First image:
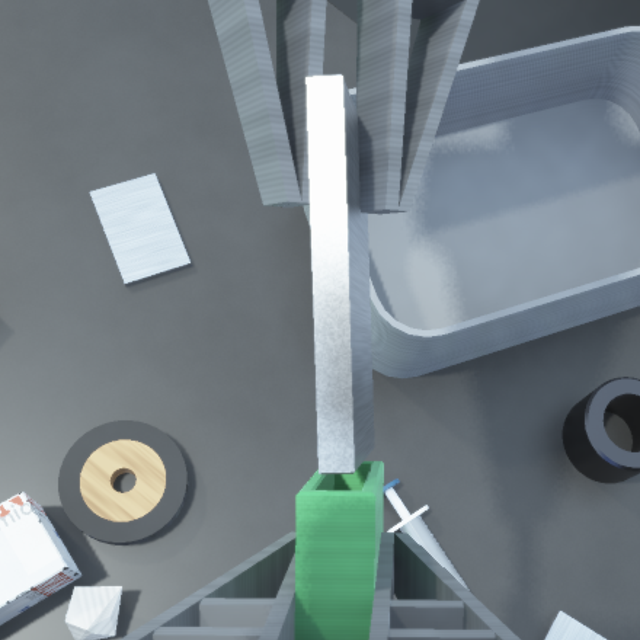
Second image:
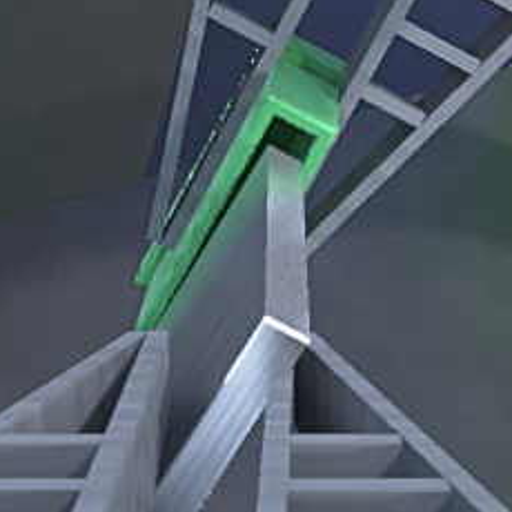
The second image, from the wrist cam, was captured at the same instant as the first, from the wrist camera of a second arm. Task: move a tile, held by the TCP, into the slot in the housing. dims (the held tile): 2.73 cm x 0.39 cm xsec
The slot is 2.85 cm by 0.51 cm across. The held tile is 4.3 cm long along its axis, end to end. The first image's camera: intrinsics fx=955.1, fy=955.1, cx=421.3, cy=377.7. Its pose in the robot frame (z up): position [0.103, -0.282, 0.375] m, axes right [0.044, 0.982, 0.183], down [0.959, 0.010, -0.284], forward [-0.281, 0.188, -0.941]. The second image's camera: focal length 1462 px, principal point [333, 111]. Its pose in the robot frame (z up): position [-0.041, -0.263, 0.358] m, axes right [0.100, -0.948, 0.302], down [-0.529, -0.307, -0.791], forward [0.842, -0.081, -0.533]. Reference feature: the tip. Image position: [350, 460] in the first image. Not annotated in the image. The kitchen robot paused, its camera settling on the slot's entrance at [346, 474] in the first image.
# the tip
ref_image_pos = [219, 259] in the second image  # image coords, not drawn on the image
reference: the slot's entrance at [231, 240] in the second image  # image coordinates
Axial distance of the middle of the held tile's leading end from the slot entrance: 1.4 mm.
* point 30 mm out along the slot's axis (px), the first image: [349, 225]
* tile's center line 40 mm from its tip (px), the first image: [340, 133]
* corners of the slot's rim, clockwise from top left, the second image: [273, 115], [316, 137], [191, 359], [149, 338]
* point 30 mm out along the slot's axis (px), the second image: [207, 361]
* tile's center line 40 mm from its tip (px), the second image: [199, 450]
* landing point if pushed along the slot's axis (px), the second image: [220, 254]
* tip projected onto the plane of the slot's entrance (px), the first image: [349, 472]

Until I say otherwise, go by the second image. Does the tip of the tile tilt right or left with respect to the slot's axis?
left

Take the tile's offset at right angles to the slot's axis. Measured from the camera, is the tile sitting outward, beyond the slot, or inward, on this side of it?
Outward

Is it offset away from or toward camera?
Away

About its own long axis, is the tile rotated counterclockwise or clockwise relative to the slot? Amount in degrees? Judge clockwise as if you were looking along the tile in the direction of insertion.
clockwise, 2°

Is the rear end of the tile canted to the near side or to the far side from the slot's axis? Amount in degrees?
0°

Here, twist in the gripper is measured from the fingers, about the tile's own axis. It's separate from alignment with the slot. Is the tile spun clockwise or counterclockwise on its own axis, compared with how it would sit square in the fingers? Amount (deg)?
clockwise, 31°

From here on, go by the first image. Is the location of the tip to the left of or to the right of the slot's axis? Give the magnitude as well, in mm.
0 mm
